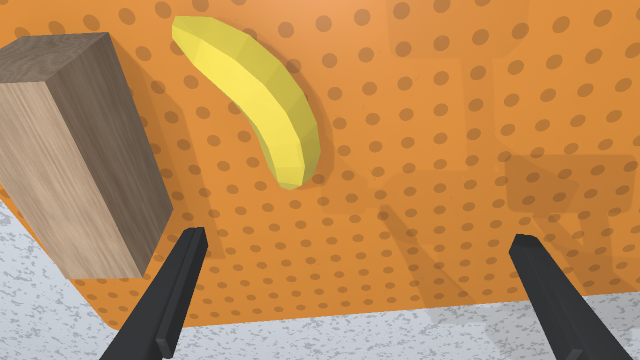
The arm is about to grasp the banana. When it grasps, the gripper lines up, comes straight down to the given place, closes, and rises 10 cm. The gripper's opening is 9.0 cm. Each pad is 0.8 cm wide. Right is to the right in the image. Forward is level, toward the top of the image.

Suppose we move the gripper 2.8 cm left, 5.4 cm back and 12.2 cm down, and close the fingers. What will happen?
It's held firmly, and lifts cleanly.
